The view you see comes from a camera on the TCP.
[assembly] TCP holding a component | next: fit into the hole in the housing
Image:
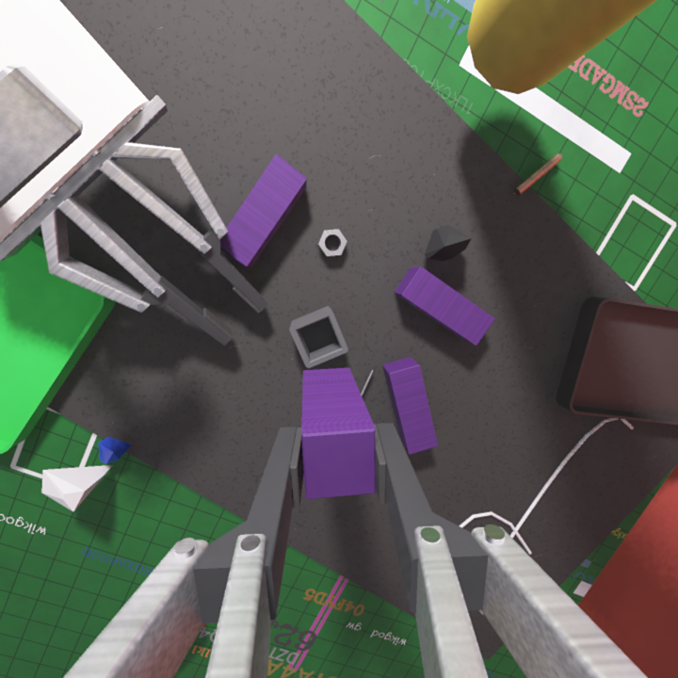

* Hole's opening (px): (319, 339)
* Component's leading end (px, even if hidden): (327, 390)
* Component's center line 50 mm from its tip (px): (334, 431)
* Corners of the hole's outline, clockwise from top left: (296, 330), (328, 317), (341, 348), (310, 361)
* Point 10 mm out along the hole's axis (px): (319, 342)
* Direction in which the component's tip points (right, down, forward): [-0.09, -0.21, 0.97]
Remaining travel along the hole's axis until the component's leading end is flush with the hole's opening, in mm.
Can't tell exactly when looking along the axis: about 65 to 93 mm. A look from the side would help.
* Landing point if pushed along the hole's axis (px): (321, 357)
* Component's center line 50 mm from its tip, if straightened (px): (334, 431)
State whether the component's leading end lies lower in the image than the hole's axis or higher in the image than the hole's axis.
Lower
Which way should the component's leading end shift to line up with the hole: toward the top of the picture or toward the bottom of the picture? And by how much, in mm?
Up, 14.2 mm
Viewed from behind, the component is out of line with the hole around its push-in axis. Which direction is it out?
Clockwise
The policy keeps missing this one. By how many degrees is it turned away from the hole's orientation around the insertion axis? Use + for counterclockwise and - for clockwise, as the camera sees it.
-20.1°
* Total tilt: 0.0 degrees
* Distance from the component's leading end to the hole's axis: 14.3 mm
